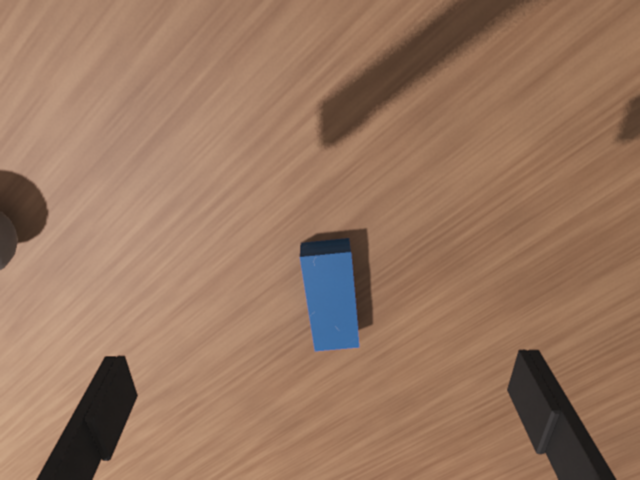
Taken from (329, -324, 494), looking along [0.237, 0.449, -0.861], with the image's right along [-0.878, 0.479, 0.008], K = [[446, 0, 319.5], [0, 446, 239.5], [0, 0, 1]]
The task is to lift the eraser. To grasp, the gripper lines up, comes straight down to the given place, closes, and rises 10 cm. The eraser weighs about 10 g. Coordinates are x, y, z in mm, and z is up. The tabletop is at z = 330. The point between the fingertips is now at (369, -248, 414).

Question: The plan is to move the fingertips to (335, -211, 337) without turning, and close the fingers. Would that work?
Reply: No

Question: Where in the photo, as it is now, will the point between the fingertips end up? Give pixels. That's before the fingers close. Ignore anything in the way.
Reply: (433, 258)

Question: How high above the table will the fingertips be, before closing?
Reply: 7 mm
